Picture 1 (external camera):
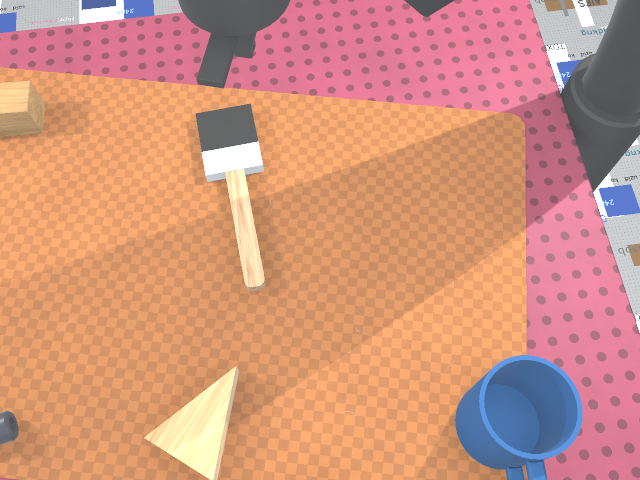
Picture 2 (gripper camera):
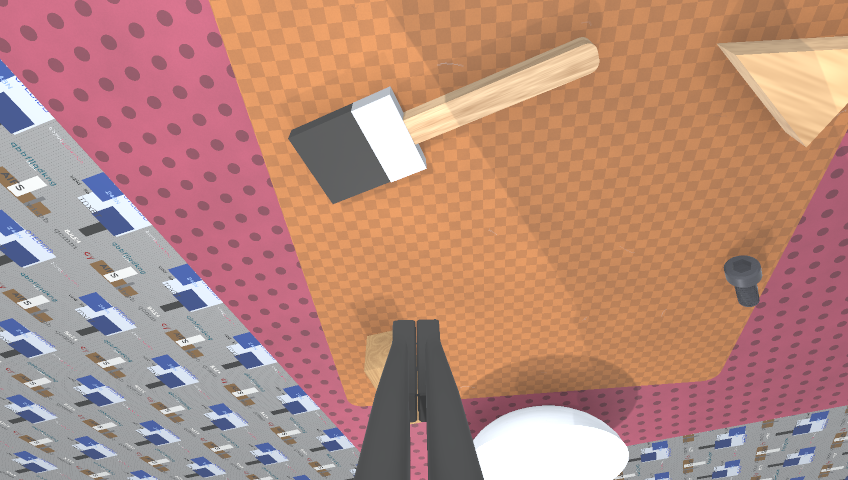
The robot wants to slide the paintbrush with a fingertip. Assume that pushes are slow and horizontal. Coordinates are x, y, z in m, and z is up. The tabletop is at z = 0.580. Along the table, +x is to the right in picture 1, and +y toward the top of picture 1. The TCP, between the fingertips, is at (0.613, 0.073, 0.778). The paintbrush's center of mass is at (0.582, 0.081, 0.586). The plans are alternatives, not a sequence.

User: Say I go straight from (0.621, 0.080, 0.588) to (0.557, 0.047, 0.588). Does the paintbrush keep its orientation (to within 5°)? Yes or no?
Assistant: No

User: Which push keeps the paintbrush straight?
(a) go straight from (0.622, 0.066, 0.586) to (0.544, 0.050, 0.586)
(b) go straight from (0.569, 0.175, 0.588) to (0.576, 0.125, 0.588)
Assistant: (b)

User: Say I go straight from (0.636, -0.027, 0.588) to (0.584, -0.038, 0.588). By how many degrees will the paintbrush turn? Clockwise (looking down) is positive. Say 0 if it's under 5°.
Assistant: 14

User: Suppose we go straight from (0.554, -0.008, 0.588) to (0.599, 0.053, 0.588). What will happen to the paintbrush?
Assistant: It slides, and turns counterclockwise by about 20° (seen from above).

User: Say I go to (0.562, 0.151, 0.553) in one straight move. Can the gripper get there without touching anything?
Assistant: No

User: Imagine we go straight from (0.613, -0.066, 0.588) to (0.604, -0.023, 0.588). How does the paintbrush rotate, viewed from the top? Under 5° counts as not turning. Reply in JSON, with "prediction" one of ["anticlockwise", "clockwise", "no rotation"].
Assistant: {"prediction": "no rotation"}

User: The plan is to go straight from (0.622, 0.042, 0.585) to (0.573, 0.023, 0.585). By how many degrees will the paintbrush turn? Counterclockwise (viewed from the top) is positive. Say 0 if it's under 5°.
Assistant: -22

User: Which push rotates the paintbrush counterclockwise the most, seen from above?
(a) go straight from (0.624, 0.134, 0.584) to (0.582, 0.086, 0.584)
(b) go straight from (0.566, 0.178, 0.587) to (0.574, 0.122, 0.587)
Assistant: (a)

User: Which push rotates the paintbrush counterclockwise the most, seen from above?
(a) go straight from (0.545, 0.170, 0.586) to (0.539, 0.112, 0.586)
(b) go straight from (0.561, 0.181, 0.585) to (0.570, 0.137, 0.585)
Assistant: (a)
